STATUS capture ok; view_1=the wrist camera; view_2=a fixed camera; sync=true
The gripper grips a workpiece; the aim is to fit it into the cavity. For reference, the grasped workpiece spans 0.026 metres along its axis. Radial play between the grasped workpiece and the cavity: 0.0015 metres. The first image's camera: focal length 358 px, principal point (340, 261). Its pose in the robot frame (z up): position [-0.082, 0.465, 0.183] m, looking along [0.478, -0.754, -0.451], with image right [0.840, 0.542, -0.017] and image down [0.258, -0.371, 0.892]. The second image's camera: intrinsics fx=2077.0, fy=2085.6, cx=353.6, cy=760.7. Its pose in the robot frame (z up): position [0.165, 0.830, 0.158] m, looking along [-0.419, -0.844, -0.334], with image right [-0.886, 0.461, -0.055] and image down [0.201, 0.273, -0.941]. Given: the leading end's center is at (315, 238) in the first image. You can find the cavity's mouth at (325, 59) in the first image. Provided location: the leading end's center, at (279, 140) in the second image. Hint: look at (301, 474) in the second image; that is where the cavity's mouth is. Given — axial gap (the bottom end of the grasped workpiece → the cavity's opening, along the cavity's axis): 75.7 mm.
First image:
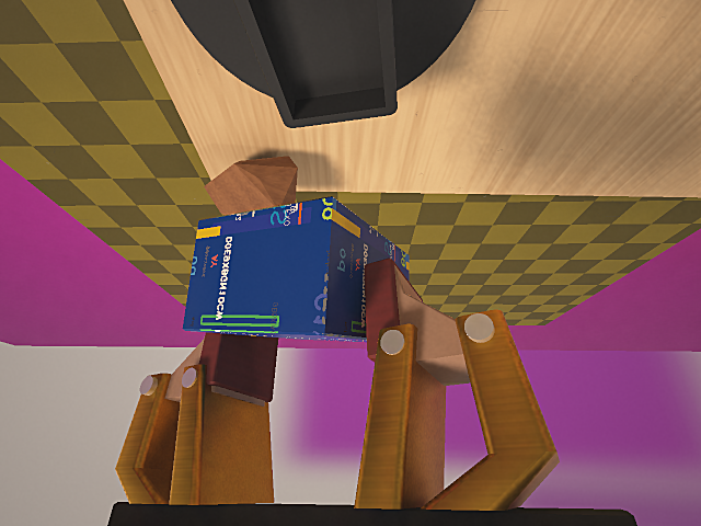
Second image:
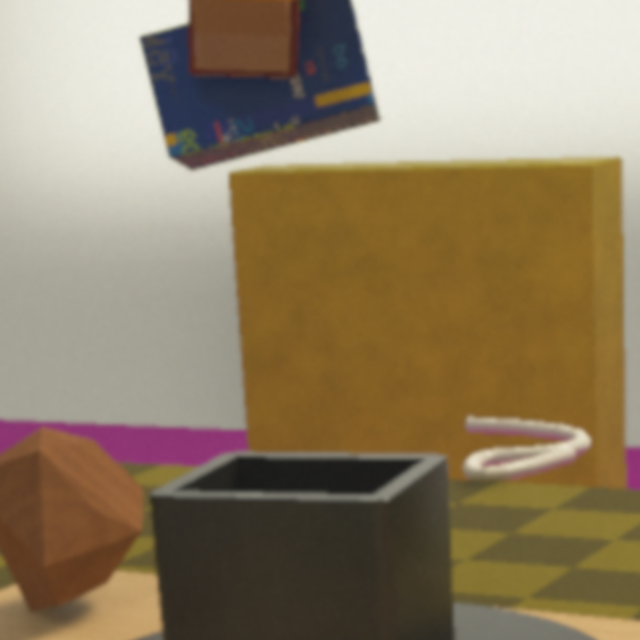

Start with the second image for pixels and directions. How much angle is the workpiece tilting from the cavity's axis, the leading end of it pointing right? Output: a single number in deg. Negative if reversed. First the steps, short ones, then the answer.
Leading end at (279, 140)
10 mm back along its center line: (268, 94)
If it were straight, that would be at (276, 93)
The difference has a component of 8.0 px left
At about 4.48 px/mm, that's 8.0 / 4.48 = 1.8 mm
Its back end leans asin(1.8 / 10) = 10° that way, so its leading end points right
So: 10

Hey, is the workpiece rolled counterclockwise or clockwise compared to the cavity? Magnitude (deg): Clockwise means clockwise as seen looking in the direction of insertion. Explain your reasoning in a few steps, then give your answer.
Across its leading end, its midline runs from (181, 165) to (377, 114)
Matched to the cavity, that would run from (190, 166) to (371, 112)
So it's rolled about 18° counterclockwise
So: Counterclockwise, 18°

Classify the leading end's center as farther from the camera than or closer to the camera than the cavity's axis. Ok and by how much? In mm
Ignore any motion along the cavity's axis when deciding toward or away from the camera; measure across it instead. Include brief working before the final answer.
The second image: leading end at (279, 140), cavity at (301, 474)
The first image: leading end at (315, 238), cavity at (325, 59)
Let g be the gap along the axis, d the offset away from the second image's camera, and s the offset to the right in the second image
s ≈ -0.2 mm
In the second image it looks 74.2 mm out along the axis: 0.98 g + 0.2 d = 74.2
In the first image it looks 0.0 mm across the axis (right is positive): -0.8 d - 0.6 s = 0.0
Solving: g = 75.7 mm, d = 0.2 mm
So: Farther, 0.2 mm

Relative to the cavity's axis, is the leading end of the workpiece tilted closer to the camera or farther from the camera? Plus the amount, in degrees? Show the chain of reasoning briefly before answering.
If it were straight, the workpiece would be seen about 87° from end-on
It's seen about 96° from end-on
Its back end leans 96 - 87 = 9° farther from the camera, so its leading end points closer to the camera
So: Closer, 9°

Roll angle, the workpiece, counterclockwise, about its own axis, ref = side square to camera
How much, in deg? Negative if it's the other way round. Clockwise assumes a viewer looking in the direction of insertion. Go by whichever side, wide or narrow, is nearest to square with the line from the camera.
-3
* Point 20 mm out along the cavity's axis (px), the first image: (323, 96)
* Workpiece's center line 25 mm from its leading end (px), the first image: (309, 332)
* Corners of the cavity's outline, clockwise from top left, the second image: (171, 491), (237, 455), (426, 458), (373, 495)
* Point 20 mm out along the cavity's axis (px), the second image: (295, 389)
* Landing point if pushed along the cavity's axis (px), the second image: (300, 474)
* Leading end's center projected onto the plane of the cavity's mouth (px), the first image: (325, 59)
